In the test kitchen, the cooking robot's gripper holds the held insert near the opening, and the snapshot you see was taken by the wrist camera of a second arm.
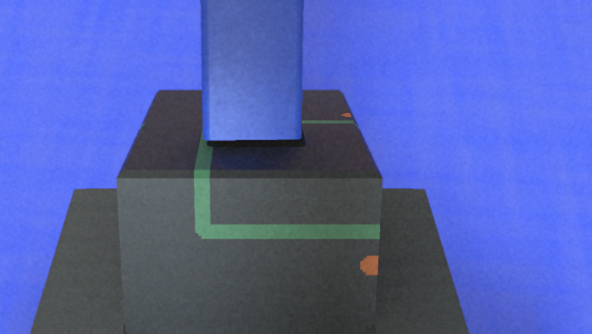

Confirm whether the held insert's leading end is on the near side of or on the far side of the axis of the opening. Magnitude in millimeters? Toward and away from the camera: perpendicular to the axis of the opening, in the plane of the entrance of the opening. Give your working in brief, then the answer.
Tip at (250, 131), opening at (256, 134)
Gap along the axis ≈ 0.7 mm
Pushed straight in, it lands at (250, 137)
Its miss has a component of 3.1 px to the near side
Scale that way ≈ 2.54 px/mm
Offset = 3.1 / 2.54 = 1.2 mm
Answer: near side, 1.2 mm
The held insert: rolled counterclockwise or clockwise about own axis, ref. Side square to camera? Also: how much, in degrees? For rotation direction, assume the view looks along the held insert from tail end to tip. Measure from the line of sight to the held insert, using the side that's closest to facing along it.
counterclockwise, 3°
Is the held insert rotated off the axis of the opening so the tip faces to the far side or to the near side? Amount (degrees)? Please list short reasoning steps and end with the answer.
If it were straight, the held insert would be seen about 76° from end-on
It's seen about 80° from end-on
Its tail end leans 80 - 76 = 4° to the far side, so its tip points to the near side
Answer: near side, 4°
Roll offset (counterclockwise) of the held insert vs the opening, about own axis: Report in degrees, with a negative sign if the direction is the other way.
+3
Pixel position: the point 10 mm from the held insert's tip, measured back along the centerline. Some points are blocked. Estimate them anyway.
(249, 23)
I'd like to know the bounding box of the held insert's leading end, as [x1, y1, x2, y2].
[202, 122, 302, 140]
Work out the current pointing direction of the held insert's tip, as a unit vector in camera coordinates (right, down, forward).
[0.00, 0.95, 0.31]
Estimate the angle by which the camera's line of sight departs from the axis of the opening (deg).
76°
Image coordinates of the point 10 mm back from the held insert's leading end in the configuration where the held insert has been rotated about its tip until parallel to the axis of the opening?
(250, 24)
